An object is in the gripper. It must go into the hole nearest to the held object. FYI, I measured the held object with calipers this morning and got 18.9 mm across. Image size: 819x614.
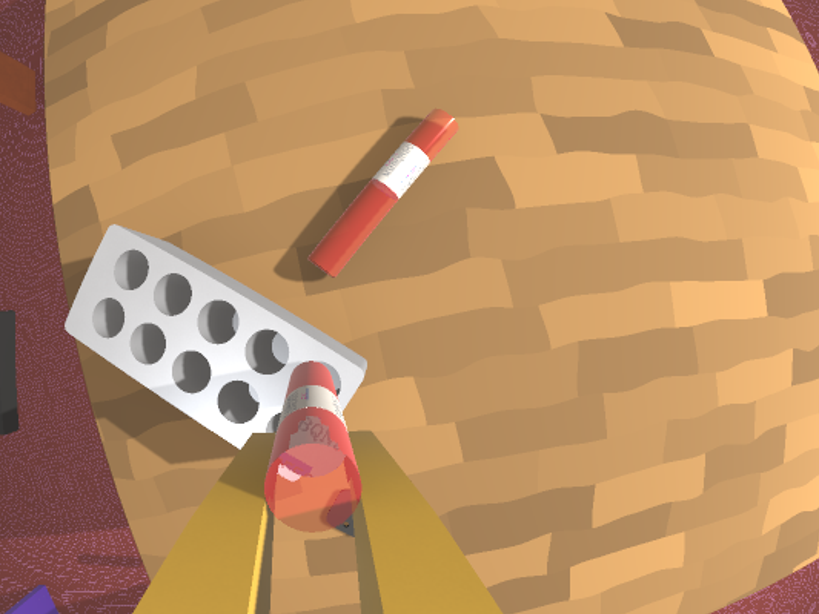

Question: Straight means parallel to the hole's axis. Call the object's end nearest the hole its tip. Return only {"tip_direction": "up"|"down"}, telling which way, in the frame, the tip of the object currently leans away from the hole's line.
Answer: {"tip_direction": "up"}

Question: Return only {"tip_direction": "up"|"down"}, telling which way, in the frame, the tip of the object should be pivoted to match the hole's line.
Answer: {"tip_direction": "down"}

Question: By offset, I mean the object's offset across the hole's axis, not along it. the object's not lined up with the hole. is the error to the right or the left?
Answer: to the left

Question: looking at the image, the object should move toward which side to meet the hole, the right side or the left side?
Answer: the right side

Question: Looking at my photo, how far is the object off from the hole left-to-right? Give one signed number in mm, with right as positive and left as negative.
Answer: -2.8 mm

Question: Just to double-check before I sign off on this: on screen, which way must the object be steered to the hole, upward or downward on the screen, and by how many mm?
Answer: Downward, 1.5 mm

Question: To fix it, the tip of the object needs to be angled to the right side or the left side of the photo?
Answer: It needs to be angled to the right side.

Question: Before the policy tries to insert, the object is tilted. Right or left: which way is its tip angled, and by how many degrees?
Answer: Left, 8.7 degrees

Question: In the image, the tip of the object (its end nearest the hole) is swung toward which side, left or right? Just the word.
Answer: left
